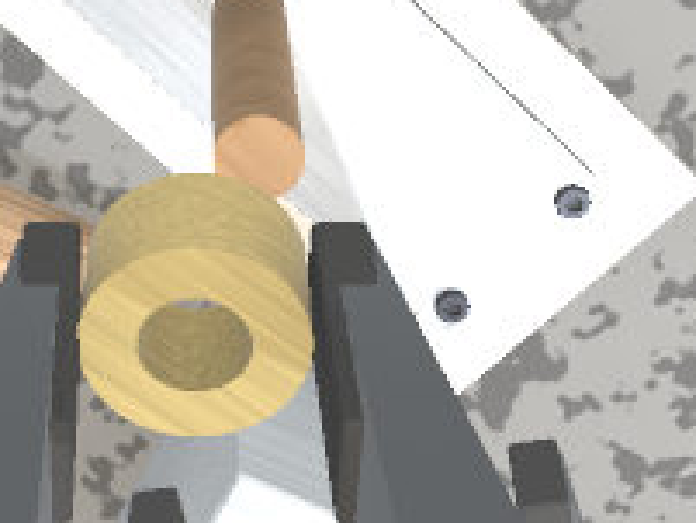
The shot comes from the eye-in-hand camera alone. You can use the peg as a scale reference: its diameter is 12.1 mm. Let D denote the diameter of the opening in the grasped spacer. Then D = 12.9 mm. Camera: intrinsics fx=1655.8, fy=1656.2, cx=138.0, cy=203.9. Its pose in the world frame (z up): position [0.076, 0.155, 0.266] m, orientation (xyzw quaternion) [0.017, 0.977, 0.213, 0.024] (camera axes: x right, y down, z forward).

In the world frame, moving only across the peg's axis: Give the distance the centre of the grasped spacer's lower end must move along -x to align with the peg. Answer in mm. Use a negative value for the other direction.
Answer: 8.0
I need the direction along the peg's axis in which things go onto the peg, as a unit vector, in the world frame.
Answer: [0.00, 0.00, -1.00]
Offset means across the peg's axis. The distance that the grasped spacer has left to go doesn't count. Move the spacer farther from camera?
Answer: No
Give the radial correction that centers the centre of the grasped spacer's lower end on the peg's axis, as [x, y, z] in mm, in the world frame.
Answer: [-8.0, -3.2, 0.0]
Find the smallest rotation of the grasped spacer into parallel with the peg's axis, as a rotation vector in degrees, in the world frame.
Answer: [8, -1, 0]
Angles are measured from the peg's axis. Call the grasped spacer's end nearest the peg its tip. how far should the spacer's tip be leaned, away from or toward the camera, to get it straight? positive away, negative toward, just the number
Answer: +8°
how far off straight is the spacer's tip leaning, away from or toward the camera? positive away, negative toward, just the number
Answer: -8°
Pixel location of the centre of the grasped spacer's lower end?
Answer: [196, 265]
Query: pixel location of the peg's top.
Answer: [258, 159]
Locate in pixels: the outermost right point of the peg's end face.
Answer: [305, 158]
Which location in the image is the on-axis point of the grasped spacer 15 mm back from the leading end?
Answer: [194, 342]
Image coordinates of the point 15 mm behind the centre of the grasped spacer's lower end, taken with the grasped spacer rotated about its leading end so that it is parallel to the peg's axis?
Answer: [195, 326]
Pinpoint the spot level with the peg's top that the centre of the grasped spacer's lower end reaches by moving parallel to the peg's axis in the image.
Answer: [198, 183]
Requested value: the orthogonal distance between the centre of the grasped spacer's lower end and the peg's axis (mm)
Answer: 8.6 mm
